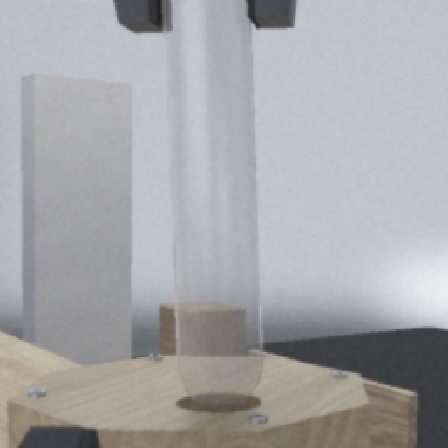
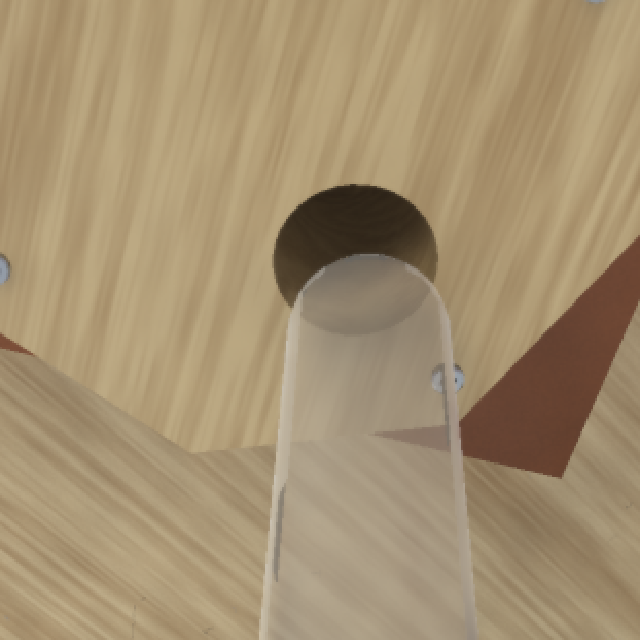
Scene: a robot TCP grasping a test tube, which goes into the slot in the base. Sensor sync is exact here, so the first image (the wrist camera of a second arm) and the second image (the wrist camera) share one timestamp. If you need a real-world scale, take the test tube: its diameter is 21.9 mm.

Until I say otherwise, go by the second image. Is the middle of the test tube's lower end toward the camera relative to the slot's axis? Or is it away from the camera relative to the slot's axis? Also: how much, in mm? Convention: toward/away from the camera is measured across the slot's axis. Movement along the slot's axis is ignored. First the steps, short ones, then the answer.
The second image: tip at (369,298), slot at (355,262)
The first image: tip at (222,406), slot at (219,402)
Let g be the gap along the axis, d the offset away from the second image's camera, and s the offset to the right in the second image
s ≈ 1.4 mm
In the second image it looks 5.2 mm out along the axis: 0.43 g + 0.9 d - 0.01 s = 5.2
In the first image it looks -1.1 mm out along the axis: 0.97 g - 0.23 d - 0.02 s = -1.1
Solving: g = 0.2 mm, d = 5.7 mm
Answer: Away, 5.7 mm

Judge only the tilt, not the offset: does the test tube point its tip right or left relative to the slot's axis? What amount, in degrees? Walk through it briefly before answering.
Tip at (369,298)
50 mm back along its center line: (369,505)
If it were straight, that would be at (389,501)
The difference has a component of 21.2 px left
At about 8.88 px/mm, that's 21.2 / 8.88 = 2.4 mm
Its rear end leans asin(2.4 / 50) = 3° that way, so its tip points right
Answer: Right, 3°
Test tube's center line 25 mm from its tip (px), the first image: (218,311)
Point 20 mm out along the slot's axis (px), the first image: (220,328)
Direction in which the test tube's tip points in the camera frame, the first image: [0.03, 1.00, 0.09]
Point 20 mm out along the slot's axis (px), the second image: (361,330)
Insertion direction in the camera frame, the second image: [-0.05, -0.55, 0.83]
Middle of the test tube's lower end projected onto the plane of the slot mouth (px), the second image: (368,297)
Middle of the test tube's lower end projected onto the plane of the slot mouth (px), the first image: (222,407)
